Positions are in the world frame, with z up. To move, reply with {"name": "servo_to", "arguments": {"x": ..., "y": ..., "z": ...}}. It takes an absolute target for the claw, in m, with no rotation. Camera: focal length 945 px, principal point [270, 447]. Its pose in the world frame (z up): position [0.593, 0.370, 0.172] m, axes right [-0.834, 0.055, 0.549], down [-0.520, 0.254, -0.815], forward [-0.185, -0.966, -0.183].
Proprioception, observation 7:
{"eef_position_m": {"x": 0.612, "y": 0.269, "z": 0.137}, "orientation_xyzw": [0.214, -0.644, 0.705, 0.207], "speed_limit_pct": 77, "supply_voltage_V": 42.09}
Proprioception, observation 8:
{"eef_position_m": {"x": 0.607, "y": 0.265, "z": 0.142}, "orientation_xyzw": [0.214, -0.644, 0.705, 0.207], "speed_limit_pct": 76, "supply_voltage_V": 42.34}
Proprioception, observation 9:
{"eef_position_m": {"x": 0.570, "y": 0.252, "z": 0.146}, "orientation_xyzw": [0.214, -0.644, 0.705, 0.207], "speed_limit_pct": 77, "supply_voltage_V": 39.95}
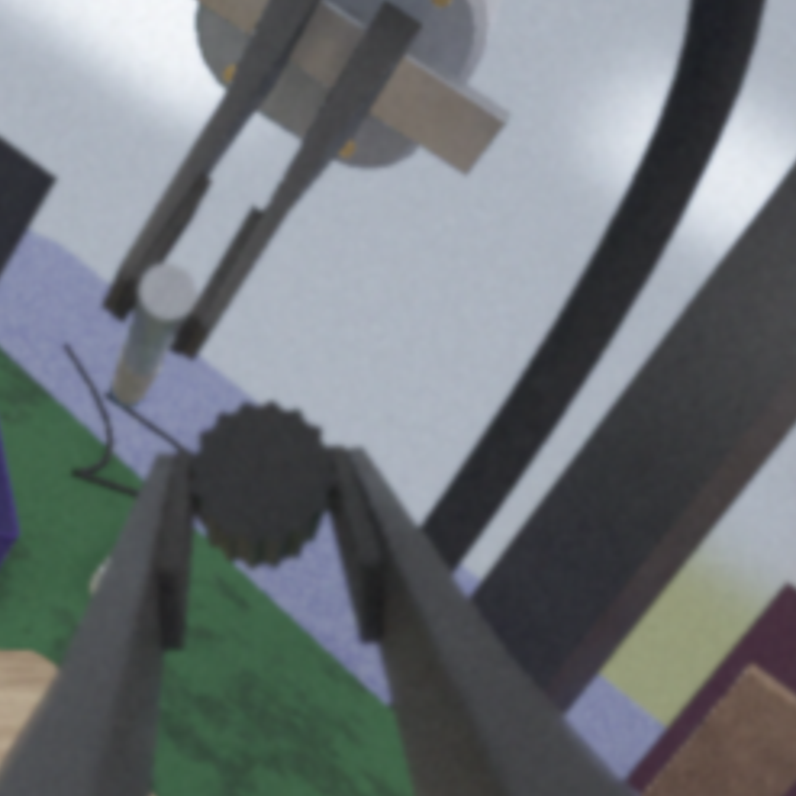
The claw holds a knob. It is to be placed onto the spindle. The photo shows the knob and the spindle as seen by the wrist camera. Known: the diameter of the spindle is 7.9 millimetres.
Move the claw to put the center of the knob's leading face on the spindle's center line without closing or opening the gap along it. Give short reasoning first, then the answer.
Now at {"x": 0.570, "y": 0.252, "z": 0.146}
Move by {"x": 0.026, "y": -0.008, "z": 0.018}
x: 0.570 + 0.026 = 0.596
y: 0.252 - 0.008 = 0.244
z: 0.146 + 0.018 = 0.164
=> {"name": "servo_to", "arguments": {"x": 0.596, "y": 0.244, "z": 0.164}}
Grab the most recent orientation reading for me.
[0.214, -0.644, 0.705, 0.207]
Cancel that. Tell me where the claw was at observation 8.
{"x": 0.607, "y": 0.265, "z": 0.142}
